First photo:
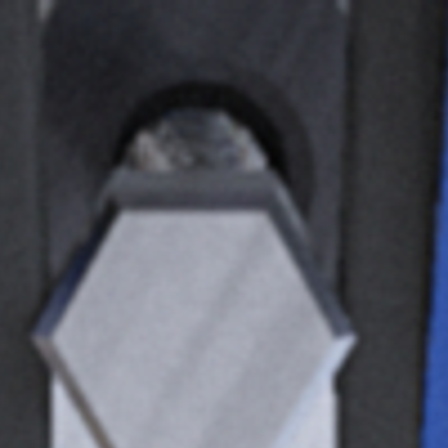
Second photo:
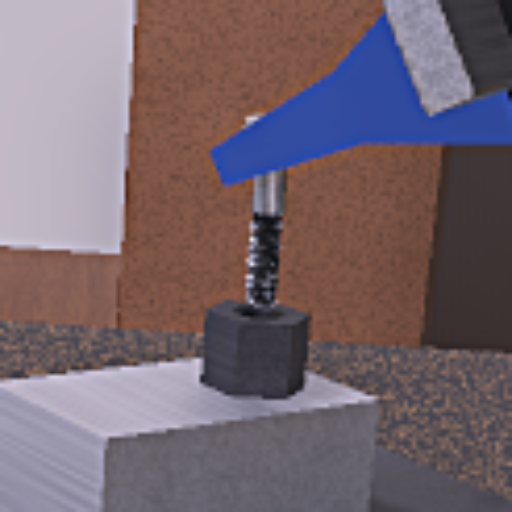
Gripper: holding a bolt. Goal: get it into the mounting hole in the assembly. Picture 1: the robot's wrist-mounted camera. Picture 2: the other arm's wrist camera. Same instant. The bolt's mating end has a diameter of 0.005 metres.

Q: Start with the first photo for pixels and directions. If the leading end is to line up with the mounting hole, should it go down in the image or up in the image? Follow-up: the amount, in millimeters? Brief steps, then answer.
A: Leading end at (193, 182), mounting hole at (199, 177)
Gap along the axis ≈ 1.4 mm
Pushed straight in, it lands at (193, 175)
Its miss has a component of 2.1 px up in the image
Scale that way ≈ 29.73 px/mm
Offset = 2.1 / 29.73 = 0.1 mm
So: Down, 0.1 mm
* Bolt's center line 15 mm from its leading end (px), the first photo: (193, 259)
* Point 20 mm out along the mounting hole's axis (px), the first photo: (197, 282)
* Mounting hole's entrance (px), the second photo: (258, 312)
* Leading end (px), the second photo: (260, 302)
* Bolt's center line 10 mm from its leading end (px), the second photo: (265, 237)
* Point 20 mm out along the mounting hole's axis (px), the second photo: (269, 179)
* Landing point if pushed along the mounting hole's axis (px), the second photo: (259, 312)
